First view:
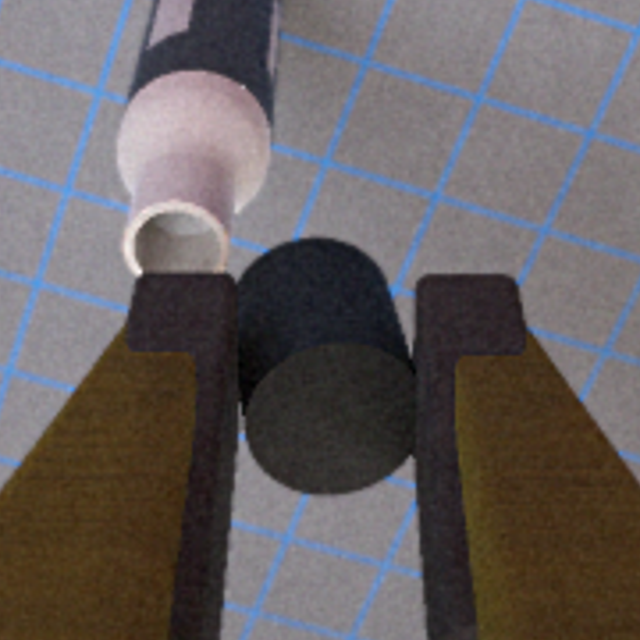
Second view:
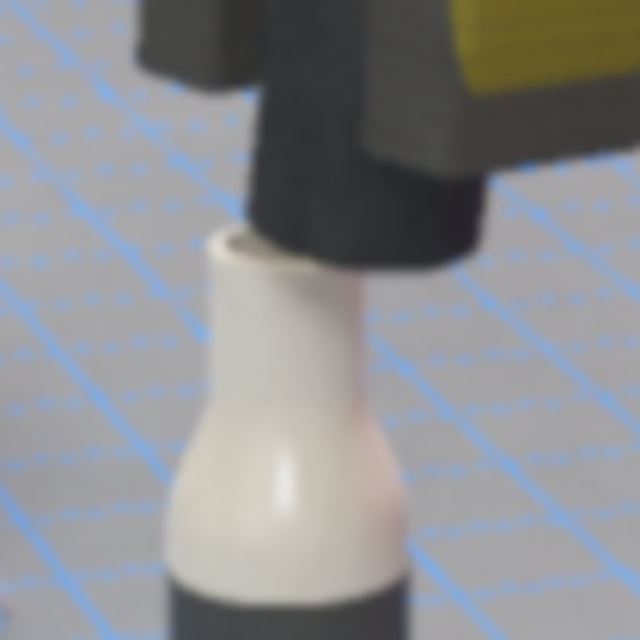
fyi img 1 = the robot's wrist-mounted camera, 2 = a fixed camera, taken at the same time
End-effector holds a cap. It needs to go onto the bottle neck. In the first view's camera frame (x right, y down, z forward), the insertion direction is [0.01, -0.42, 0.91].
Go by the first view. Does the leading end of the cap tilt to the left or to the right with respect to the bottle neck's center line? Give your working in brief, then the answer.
Leading end at (310, 307)
10 mm back along its center line: (324, 368)
If it were straight, that would be at (308, 373)
The difference has a component of 15.0 px to the right
At about 11.57 px/mm, that's 15.0 / 11.57 = 1.3 mm
Its rear end leans asin(1.3 / 10) = 7° that way, so its leading end points to the left
So: Left
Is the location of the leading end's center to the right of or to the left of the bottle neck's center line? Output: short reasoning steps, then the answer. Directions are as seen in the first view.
Leading end at (310, 307), bottle neck at (176, 249)
Gap along the axis ≈ 4.4 mm
Pushed straight on, it lands at (311, 280)
Its miss has a component of 137.0 px to the right
Scale that way ≈ 10.63 px/mm
Offset = 137.0 / 10.63 = 12.9 mm
So: Right
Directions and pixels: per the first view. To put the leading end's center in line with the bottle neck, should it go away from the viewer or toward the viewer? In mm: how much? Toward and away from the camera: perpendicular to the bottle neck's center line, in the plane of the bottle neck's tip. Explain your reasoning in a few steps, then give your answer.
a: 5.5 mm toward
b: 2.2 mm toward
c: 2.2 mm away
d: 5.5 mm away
The first view: leading end at (310, 307), bottle neck at (176, 249)
The second view: leading end at (362, 230), bottle neck at (287, 242)
Let g be the gap along the axis, d the offset away from the first view's camera, and s the offset to the right in the first view
s ≈ 12.9 mm
In the first view it looks 3.3 mm out along the axis: 0.54 g + 0.84 d - 0.07 s = 3.3
In the second view it looks 0.7 mm out along the axis: 0.96 g - 0.15 d - 0.25 s = 0.7
Solving: g = 4.4 mm, d = 2.2 mm
So: b
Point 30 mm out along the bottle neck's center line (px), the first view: (140, 460)
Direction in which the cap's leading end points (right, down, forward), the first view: [-0.12, -0.37, 0.92]
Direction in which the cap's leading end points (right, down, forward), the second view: [-0.14, 0.94, 0.32]
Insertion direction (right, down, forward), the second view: [-0.02, 0.97, 0.25]
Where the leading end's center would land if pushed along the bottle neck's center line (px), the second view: (363, 297)
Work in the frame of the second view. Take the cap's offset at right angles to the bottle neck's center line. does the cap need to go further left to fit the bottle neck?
yes
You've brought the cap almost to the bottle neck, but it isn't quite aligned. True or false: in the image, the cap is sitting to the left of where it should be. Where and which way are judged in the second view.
False
